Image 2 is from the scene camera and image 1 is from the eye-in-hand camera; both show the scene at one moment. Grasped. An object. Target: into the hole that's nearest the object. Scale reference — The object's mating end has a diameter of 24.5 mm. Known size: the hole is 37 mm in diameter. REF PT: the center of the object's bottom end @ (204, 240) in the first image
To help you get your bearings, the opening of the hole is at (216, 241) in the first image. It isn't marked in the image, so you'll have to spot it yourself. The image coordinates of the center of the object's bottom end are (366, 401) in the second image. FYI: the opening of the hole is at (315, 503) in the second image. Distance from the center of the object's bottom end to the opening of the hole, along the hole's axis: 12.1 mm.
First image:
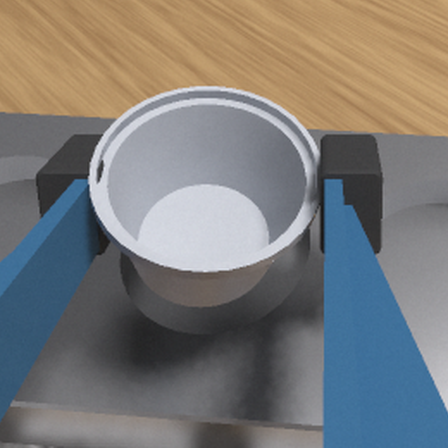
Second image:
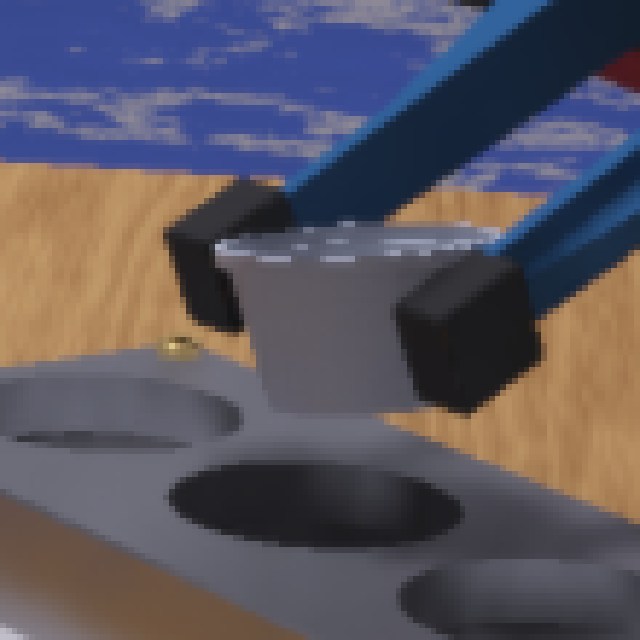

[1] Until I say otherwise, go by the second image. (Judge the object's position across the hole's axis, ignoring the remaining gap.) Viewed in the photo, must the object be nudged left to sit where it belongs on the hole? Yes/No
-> Yes
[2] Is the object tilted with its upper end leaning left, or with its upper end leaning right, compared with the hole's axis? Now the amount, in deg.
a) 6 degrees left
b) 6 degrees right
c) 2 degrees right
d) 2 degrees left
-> a
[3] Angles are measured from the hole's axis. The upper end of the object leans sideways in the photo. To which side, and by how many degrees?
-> Left, 6°
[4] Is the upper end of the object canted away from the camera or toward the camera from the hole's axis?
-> Away
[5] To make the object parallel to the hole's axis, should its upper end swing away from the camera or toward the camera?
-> Toward
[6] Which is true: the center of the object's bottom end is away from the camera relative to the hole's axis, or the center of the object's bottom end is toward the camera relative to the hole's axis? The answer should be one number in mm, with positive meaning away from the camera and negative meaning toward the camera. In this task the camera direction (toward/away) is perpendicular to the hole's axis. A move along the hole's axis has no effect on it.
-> +5
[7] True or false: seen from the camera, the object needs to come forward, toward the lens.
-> True
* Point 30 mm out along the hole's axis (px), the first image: (197, 137)
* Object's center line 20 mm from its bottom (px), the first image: (210, 167)
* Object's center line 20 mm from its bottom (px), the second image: (358, 242)
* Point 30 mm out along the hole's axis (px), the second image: (329, 270)
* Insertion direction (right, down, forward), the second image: [-0.07, 0.97, 0.23]
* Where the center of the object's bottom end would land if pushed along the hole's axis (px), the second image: (360, 493)
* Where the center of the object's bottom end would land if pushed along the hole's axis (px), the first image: (212, 277)
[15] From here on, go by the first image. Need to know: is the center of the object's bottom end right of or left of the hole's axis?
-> Left
